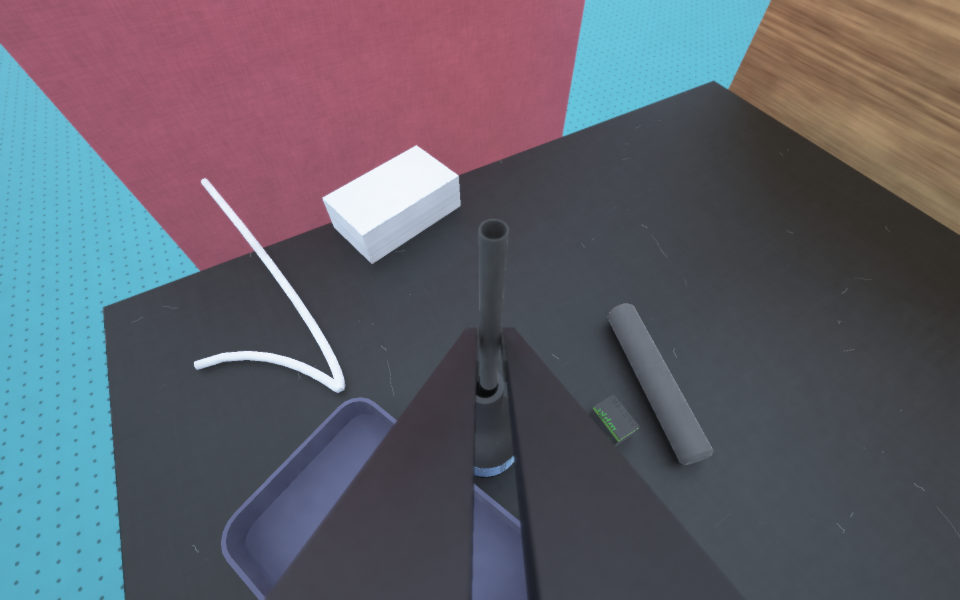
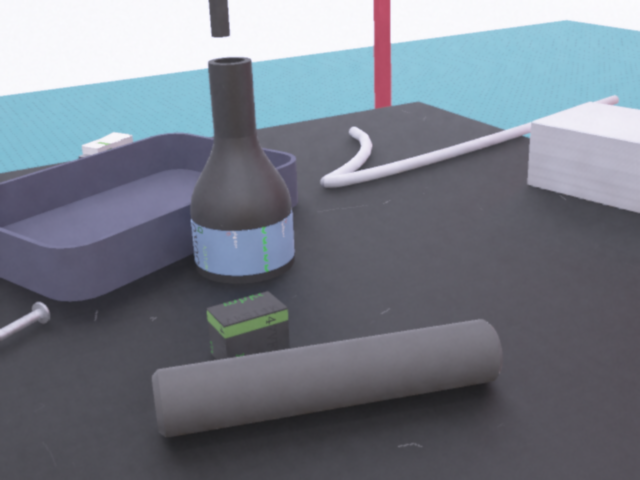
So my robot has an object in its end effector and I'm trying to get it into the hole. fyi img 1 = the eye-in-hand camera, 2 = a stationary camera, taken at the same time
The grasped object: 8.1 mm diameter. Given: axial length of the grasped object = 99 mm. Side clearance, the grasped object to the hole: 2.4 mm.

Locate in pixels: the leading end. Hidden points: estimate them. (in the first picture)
(488, 381)
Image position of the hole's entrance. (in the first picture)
(484, 385)
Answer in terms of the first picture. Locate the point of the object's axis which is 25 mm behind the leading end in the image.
(489, 356)
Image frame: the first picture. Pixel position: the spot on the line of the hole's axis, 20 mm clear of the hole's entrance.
(484, 367)
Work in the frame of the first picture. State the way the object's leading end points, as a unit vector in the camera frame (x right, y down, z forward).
[0.00, 0.57, 0.82]
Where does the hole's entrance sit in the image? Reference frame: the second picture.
(229, 60)
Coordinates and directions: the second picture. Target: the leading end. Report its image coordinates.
(220, 36)
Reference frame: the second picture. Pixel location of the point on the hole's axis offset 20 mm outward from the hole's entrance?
(225, 11)
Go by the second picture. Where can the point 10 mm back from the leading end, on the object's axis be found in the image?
(218, 11)
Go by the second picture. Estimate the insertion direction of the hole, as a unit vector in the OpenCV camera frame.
[0.04, 0.92, 0.38]
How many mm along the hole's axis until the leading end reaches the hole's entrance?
10 mm
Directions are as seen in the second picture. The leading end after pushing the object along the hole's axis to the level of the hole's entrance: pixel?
(222, 61)
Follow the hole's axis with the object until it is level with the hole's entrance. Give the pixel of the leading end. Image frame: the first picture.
(488, 390)
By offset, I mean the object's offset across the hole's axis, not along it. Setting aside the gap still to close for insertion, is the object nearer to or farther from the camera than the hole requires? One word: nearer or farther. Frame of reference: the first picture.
nearer
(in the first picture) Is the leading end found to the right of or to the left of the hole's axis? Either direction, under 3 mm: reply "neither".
neither
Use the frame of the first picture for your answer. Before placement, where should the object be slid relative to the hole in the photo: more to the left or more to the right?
It should be slid more to the left.
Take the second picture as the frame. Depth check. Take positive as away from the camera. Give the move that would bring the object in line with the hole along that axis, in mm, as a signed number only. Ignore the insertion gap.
+1
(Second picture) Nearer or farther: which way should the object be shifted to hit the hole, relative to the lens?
Farther
